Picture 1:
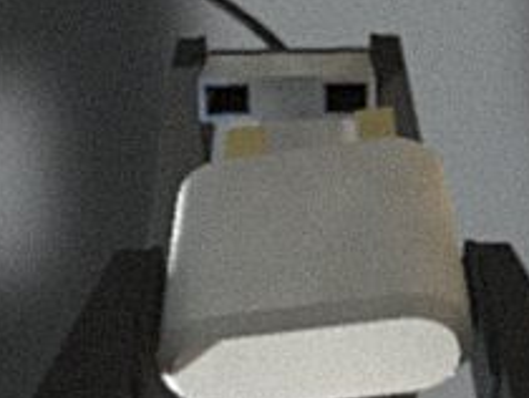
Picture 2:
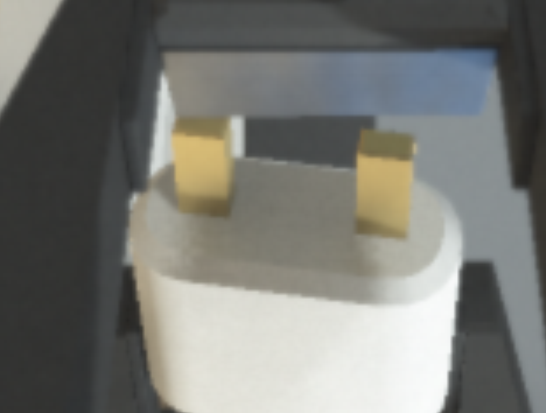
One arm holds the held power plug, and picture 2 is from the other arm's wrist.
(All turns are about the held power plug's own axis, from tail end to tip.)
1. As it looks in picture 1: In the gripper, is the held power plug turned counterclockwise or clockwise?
Counterclockwise

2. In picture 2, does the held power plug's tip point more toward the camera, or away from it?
Toward

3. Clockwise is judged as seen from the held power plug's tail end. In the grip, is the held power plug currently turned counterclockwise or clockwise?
Counterclockwise

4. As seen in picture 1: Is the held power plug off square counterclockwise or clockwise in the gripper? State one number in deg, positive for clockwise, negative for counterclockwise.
-8.6

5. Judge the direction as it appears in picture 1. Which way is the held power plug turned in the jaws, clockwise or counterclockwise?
Counterclockwise
